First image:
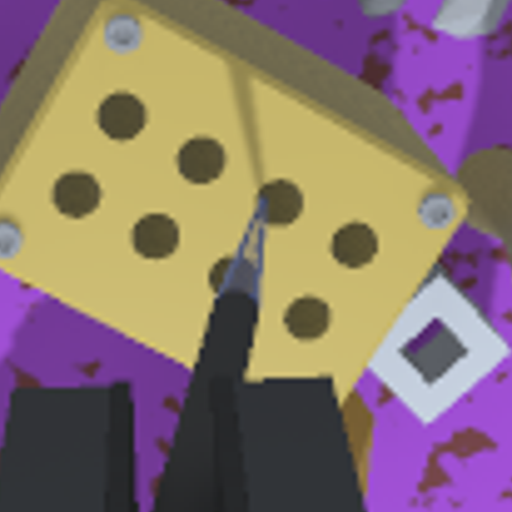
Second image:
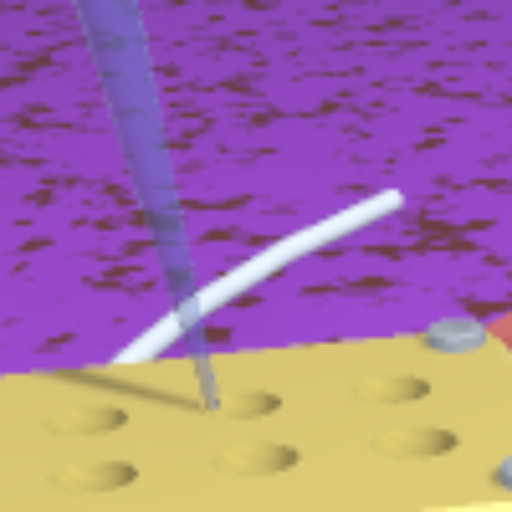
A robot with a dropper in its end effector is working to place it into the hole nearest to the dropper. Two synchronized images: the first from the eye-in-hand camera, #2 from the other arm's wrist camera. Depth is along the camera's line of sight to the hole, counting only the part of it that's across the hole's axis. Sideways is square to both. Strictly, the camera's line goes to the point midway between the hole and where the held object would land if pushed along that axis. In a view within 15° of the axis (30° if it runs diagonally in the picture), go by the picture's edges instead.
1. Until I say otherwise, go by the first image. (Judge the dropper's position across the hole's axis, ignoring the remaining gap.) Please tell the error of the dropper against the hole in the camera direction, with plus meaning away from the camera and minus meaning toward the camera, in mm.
-1.6 mm
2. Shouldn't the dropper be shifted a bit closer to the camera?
No
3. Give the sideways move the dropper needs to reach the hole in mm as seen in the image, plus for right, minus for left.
+2.2 mm
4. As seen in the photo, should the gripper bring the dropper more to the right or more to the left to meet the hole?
It should bring it more to the right.
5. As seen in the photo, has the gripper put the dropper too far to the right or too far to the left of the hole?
It has put it too far to the left.
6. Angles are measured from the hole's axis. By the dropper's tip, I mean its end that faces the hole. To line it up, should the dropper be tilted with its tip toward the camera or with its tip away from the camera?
Tilt it 4.5° with its tip toward the camera.
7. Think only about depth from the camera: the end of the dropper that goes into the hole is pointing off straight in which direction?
Away from the camera
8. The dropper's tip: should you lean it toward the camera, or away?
toward
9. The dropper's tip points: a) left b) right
b
